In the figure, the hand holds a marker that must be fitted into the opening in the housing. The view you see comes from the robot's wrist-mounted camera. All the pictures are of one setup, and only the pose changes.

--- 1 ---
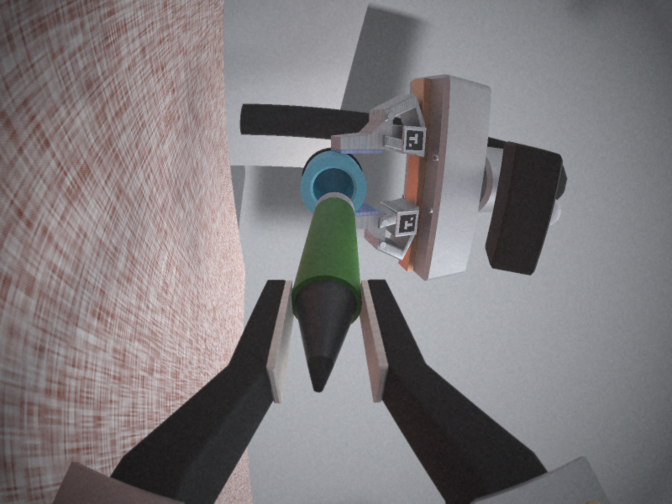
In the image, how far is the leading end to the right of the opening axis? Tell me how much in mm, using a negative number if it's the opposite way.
-0.2
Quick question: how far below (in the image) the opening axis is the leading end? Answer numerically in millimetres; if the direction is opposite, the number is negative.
2.5
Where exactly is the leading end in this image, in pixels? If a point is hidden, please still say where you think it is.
[334, 210]
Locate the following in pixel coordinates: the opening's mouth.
[333, 188]
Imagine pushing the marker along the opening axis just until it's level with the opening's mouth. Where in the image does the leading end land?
[333, 193]
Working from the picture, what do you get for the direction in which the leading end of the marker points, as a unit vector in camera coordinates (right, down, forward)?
[0.03, -0.47, 0.88]

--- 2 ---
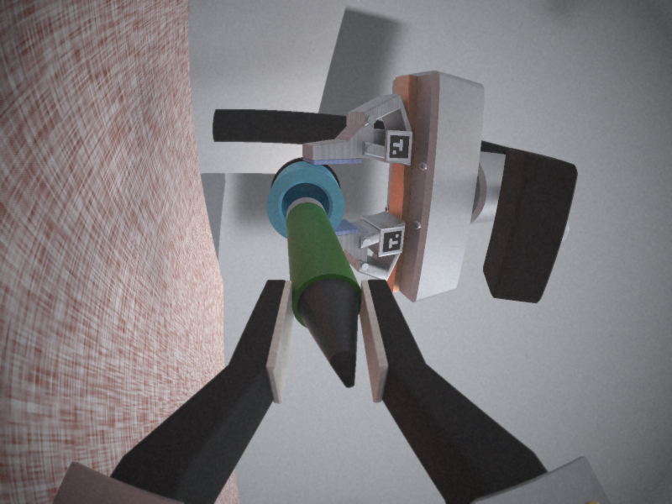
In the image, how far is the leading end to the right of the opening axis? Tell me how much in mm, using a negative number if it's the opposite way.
0.1
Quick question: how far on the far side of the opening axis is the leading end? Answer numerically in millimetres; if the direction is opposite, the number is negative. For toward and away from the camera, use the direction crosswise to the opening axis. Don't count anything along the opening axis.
2.3
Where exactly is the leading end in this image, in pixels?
[305, 215]
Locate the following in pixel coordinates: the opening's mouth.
[305, 207]
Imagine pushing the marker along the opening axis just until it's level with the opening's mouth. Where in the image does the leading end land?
[305, 212]
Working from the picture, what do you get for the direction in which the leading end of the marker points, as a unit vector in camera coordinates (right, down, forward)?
[-0.17, -0.44, 0.88]

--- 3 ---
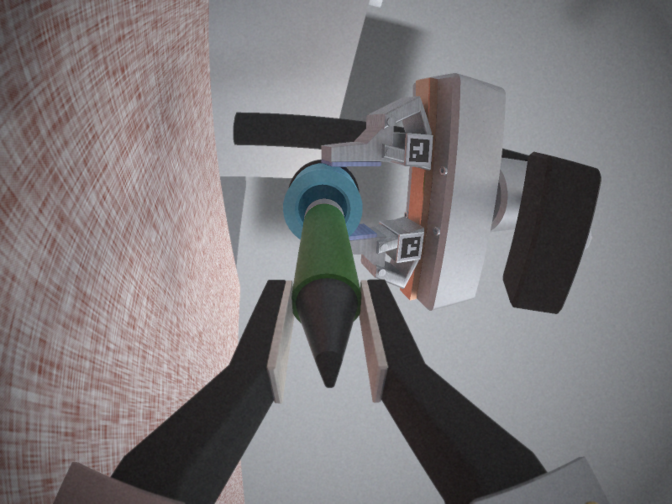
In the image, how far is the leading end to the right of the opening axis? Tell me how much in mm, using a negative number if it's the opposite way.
0.8
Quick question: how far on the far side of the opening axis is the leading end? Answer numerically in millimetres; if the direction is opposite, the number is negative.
2.9
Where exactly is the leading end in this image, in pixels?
[324, 216]
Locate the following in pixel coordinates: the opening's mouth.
[322, 209]
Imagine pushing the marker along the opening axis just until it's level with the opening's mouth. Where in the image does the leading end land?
[324, 215]
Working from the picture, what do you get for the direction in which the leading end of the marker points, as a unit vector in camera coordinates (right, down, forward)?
[-0.05, -0.43, 0.90]

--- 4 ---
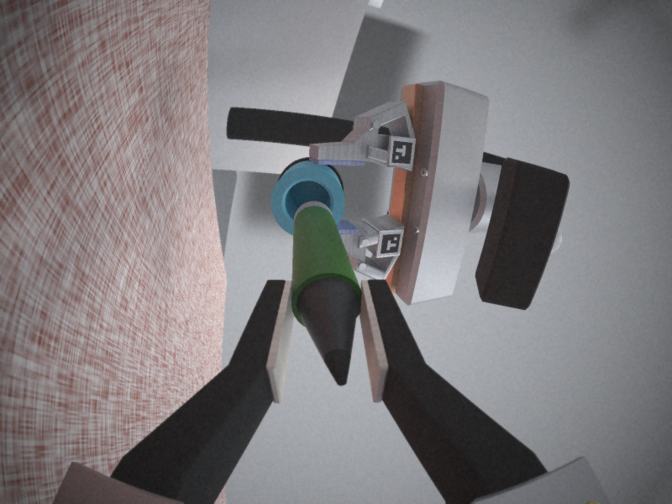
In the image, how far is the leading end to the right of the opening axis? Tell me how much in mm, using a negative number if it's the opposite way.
3.4
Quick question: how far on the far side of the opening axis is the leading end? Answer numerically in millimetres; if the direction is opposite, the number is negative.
3.6
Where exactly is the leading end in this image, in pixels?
[313, 219]
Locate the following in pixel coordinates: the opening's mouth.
[307, 204]
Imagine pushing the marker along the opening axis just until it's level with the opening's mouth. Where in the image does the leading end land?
[313, 211]
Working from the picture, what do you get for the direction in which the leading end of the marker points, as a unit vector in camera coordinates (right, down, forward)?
[-0.12, -0.41, 0.90]

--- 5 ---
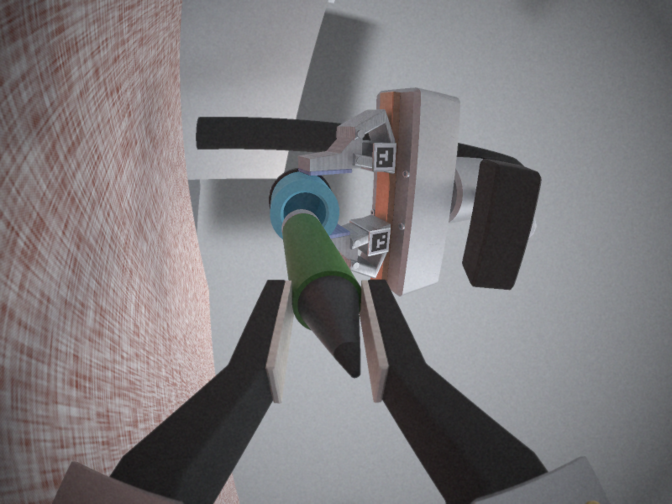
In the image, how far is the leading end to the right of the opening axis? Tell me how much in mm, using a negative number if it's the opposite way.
-3.5
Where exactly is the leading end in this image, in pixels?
[300, 227]
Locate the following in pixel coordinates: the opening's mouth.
[305, 214]
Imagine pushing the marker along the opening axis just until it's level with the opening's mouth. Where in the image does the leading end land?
[298, 214]
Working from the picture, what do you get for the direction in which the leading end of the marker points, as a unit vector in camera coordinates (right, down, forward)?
[-0.21, -0.35, 0.91]

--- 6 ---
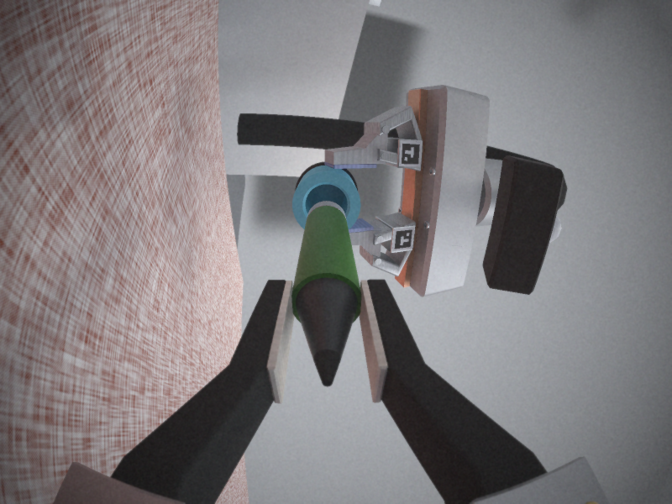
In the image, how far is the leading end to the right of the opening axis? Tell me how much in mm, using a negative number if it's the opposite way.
0.0
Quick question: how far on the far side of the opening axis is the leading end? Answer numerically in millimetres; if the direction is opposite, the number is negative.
0.0
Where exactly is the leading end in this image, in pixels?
[326, 219]
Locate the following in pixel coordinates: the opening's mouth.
[326, 205]
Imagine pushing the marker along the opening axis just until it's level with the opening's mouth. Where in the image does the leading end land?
[326, 205]
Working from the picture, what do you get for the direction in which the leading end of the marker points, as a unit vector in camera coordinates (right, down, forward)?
[-0.03, -0.41, 0.91]
